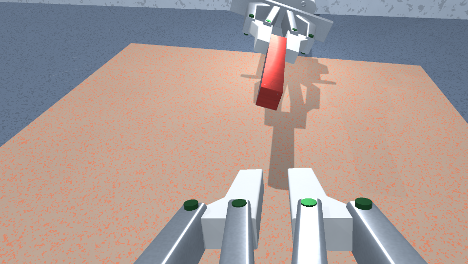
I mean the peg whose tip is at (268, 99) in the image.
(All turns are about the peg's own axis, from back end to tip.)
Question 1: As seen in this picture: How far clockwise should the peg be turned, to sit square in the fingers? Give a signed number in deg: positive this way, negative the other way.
3.5
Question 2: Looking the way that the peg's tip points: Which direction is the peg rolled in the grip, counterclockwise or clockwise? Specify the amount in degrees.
3.5° clockwise
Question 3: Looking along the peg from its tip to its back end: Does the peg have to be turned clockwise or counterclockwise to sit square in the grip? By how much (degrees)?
3.5° clockwise
